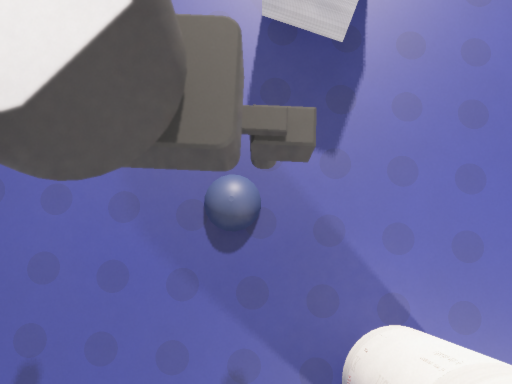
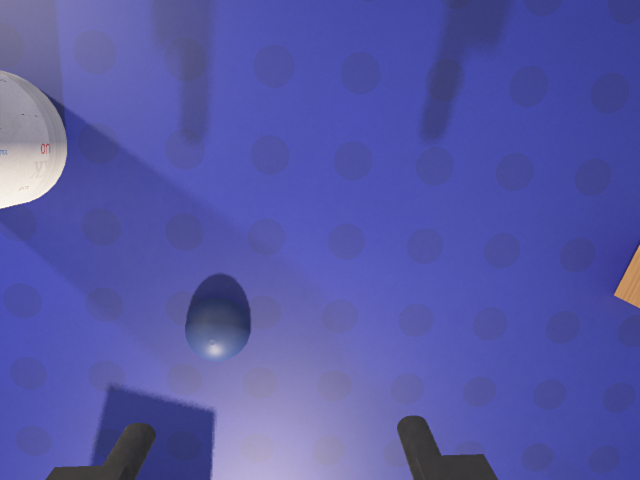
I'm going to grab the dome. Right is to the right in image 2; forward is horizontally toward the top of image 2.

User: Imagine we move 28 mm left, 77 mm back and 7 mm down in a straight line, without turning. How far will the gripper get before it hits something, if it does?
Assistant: All the way
